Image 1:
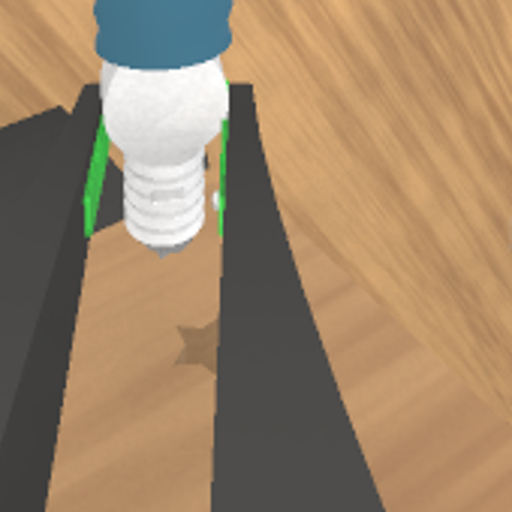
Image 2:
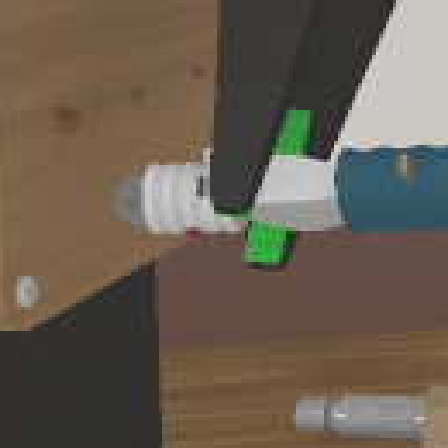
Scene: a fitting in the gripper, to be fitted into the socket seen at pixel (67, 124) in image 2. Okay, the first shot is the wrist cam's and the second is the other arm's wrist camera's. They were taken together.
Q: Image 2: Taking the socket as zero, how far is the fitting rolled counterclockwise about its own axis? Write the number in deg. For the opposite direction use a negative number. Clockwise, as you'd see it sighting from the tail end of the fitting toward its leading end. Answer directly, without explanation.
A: -26
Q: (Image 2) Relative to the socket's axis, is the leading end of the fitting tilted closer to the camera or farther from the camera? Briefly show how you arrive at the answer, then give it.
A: Leading end at (118, 200)
30 mm back along its center line: (333, 192)
If it were straight, that would be at (331, 208)
The difference has a component of 2.1 px farther from the camera
At about 2.24 px/mm, that's 2.1 / 2.24 = 0.9 mm
Its tail end leans asin(0.9 / 30) = 2° that way, so its leading end points closer to the camera
Answer: Closer
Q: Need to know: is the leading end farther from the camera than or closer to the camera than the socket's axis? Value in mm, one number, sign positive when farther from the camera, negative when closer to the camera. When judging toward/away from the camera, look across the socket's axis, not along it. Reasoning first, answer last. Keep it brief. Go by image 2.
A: Image 2: leading end at (118, 200), socket at (67, 124)
Image 1: leading end at (164, 247), socket at (208, 345)
Let g be the gap along the axis, d the offset away from image 2's camera, and s the offset downward in image 2
s ≈ 10.3 mm
In image 2 it looks 7.3 mm out along the axis: 0.91 g + 0.41 d - 0.01 s = 7.3
In image 1 it looks -5.9 mm across the axis (right is positive): -0.91 d - 0.42 s = -5.9
Solving: g = 7.4 mm, d = 1.7 mm
Answer: 1.7
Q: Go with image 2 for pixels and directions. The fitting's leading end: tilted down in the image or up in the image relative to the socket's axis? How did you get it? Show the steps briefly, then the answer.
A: Leading end at (118, 200)
30 mm back along its center line: (333, 192)
If it were straight, that would be at (331, 208)
The difference has a component of 16.2 px up in the image
At about 7.66 px/mm, that's 16.2 / 7.66 = 2.1 mm
Its tail end leans asin(2.1 / 30) = 4° that way, so its leading end points down in the image
Answer: Down
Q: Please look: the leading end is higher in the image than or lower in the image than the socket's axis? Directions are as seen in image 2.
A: Lower
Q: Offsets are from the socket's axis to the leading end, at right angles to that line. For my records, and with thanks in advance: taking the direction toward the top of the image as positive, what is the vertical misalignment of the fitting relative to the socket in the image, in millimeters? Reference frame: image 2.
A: -10.3 mm
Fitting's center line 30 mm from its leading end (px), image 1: (163, 57)
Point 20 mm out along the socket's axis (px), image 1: (210, 213)
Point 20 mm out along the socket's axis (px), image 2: (204, 126)
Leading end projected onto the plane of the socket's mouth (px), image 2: (70, 198)
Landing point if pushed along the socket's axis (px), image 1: (164, 292)
